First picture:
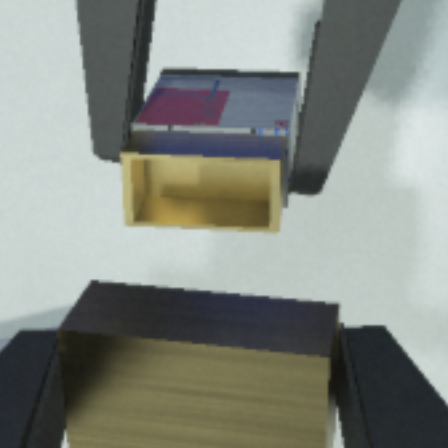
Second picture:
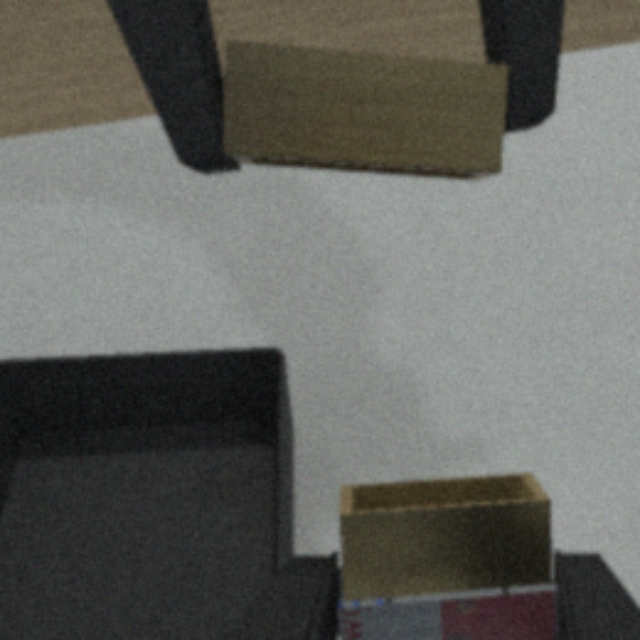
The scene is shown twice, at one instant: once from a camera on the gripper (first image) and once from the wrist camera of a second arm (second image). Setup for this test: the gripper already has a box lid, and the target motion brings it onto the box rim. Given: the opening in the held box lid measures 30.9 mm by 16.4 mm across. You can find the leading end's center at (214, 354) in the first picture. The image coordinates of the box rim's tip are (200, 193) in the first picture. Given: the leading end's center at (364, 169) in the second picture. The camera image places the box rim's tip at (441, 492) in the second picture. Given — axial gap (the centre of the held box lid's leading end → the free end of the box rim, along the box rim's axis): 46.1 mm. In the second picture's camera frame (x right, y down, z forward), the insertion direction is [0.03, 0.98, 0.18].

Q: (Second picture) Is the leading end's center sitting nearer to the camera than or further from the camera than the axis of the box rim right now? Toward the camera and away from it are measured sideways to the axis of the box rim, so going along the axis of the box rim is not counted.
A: Further
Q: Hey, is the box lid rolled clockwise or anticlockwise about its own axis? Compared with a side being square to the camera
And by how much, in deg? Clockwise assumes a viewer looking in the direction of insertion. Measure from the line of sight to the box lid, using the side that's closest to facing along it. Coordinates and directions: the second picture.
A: Anticlockwise, 0.9 degrees
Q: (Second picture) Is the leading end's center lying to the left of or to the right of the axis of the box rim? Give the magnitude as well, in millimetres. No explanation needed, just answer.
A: Left, 9 mm
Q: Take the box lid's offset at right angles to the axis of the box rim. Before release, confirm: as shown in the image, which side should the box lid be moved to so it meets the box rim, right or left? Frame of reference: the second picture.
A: Right
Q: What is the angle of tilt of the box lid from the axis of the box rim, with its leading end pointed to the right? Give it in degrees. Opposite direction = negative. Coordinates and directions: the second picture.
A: -5.1
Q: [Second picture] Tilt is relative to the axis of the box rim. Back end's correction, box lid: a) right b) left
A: b
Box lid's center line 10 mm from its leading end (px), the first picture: (198, 395)
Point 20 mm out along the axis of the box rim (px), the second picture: (436, 355)
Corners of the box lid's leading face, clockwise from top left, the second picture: (223, 153), (501, 173), (479, 181), (242, 164)
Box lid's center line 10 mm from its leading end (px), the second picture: (367, 94)
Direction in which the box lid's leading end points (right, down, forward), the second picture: [-0.06, 0.98, 0.17]
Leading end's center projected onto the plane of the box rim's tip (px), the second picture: (381, 489)
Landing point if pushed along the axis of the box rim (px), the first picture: (247, 214)
